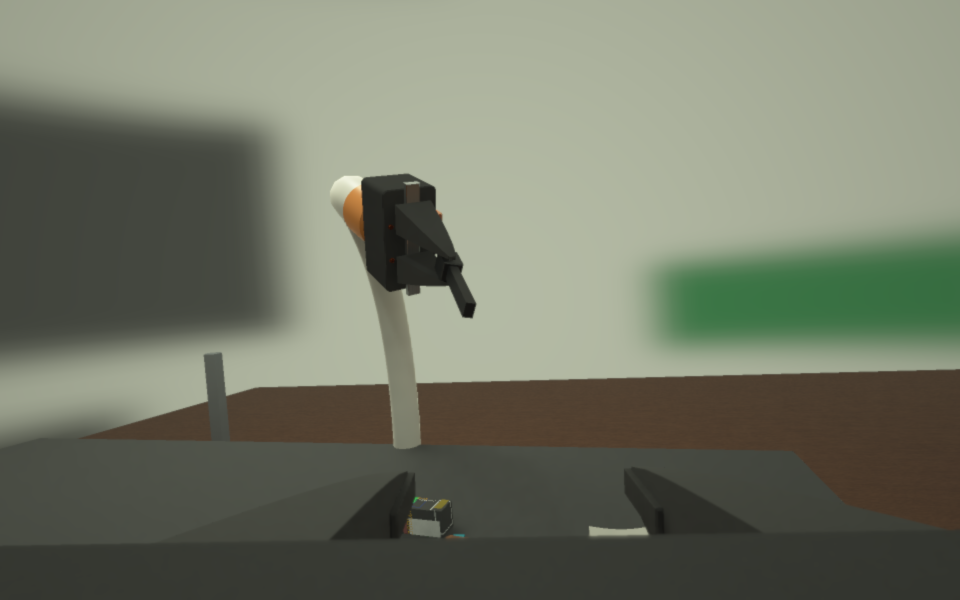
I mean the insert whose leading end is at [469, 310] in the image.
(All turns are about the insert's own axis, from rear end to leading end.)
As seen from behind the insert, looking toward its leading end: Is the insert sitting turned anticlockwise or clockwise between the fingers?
anticlockwise
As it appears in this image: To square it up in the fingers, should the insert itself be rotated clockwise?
no
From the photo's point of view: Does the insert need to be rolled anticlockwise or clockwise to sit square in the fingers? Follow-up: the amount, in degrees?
11° anticlockwise
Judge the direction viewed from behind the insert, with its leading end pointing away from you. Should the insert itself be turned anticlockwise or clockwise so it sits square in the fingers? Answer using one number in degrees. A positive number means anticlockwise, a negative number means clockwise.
-11
